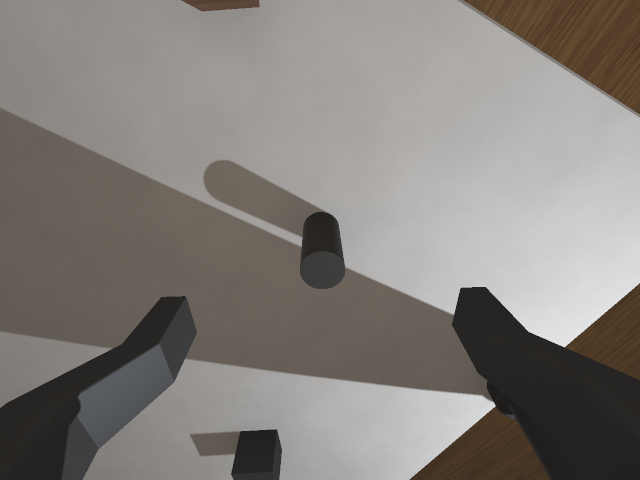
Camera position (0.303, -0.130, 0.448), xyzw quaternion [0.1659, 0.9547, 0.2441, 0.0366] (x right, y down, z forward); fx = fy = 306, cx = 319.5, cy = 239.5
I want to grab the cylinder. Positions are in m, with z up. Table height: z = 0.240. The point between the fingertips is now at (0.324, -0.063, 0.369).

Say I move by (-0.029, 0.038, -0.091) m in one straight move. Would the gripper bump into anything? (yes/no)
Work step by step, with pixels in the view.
Path of the gripper's tip: (323, 311) to (382, 245)
Height above the table: 0.129 m to 0.038 m
After 0.083 m, a finger hits the cylinder at (300, 267).
Answer: yes

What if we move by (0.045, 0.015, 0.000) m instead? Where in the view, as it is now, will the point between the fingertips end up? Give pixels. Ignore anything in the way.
(226, 370)

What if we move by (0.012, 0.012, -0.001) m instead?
(304, 342)

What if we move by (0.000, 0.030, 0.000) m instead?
(349, 368)

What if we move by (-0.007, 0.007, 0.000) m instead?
(350, 319)

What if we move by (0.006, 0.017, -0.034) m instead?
(322, 291)

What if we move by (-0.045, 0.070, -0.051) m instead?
(437, 316)

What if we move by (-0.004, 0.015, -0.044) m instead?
(339, 269)
